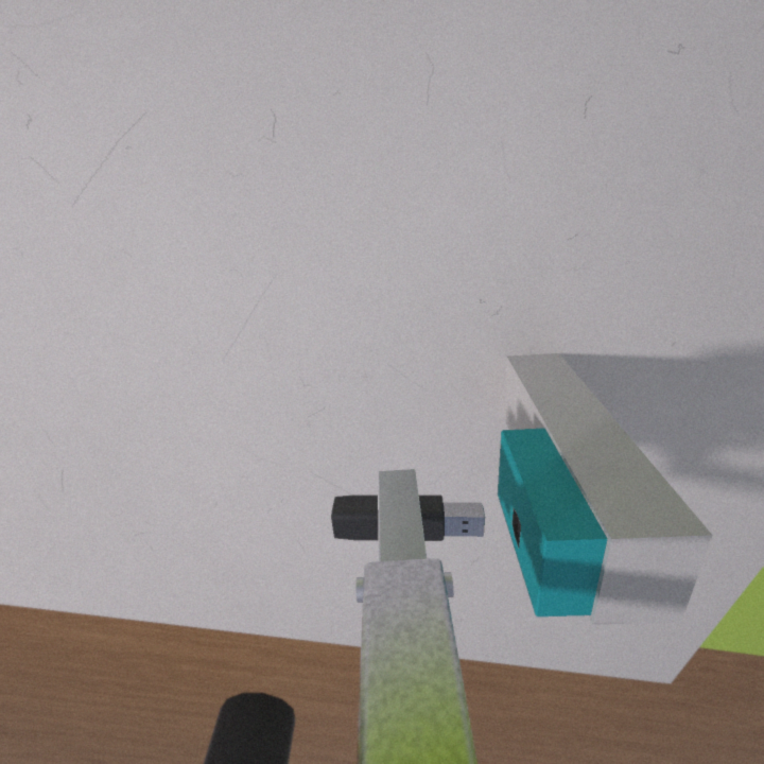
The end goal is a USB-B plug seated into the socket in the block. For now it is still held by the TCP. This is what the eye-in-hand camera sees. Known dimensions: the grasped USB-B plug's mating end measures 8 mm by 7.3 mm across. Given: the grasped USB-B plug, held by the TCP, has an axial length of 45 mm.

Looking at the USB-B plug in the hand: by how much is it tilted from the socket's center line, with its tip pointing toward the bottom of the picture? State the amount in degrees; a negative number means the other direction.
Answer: 2
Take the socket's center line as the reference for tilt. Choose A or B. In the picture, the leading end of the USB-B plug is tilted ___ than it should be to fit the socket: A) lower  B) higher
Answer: A
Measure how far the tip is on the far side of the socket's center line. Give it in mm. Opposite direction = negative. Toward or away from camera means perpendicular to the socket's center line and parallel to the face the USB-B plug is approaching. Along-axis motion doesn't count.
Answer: 0.8
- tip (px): (483, 517)
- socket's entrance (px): (516, 526)
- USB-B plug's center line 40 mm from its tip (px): (352, 517)
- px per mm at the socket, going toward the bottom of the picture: 3.5
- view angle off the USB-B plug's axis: 83°
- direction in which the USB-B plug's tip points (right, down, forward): [1.00, -0.02, -0.08]
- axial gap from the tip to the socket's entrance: 9.4 mm
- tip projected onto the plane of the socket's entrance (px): (514, 516)
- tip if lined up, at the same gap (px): (484, 527)
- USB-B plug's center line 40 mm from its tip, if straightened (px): (351, 523)
